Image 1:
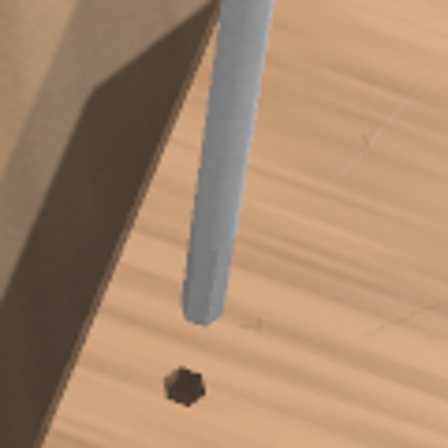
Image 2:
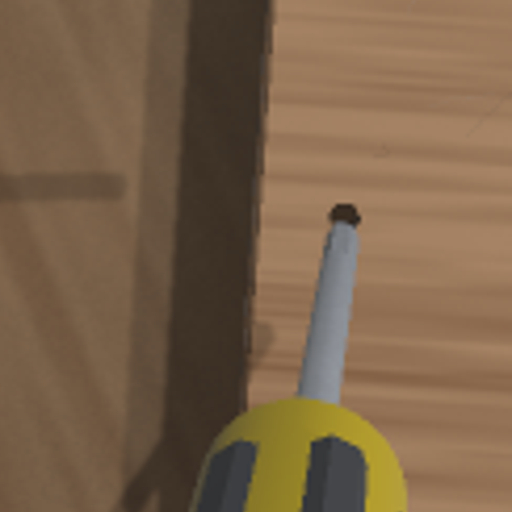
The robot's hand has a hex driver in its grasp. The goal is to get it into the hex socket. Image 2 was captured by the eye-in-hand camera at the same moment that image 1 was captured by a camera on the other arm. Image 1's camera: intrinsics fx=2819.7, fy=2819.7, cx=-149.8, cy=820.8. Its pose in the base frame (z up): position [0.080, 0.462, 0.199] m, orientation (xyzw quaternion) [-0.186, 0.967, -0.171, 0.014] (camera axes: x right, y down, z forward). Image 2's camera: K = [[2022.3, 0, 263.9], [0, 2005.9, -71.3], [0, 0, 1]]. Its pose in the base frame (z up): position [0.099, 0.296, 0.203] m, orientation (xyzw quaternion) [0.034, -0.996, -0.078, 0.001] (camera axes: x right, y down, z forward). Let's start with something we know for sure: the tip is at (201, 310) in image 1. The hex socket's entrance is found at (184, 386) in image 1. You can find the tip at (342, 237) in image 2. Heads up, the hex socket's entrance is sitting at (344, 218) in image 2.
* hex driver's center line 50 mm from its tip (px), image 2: (311, 438)

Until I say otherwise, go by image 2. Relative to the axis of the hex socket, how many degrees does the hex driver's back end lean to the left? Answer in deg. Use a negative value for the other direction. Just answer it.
4

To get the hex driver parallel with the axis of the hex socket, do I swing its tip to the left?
yes

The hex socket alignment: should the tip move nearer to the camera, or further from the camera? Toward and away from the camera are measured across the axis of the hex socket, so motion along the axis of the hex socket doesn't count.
further

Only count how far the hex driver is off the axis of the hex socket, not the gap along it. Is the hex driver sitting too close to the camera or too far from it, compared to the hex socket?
Too close
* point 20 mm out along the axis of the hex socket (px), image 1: (227, 245)
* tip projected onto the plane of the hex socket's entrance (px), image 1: (182, 372)

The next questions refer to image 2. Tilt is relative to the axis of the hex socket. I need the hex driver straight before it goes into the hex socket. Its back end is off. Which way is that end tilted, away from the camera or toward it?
Toward the camera.

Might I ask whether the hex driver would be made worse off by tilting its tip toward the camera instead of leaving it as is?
No
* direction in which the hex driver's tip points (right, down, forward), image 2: [0.08, -0.13, 0.99]
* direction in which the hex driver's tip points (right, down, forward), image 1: [0.03, 0.38, 0.92]
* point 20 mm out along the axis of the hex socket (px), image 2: (352, 286)

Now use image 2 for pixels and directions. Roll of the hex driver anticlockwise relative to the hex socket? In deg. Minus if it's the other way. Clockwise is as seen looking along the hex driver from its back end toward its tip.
1
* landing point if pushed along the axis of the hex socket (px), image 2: (339, 208)
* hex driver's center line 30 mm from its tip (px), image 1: (241, 45)
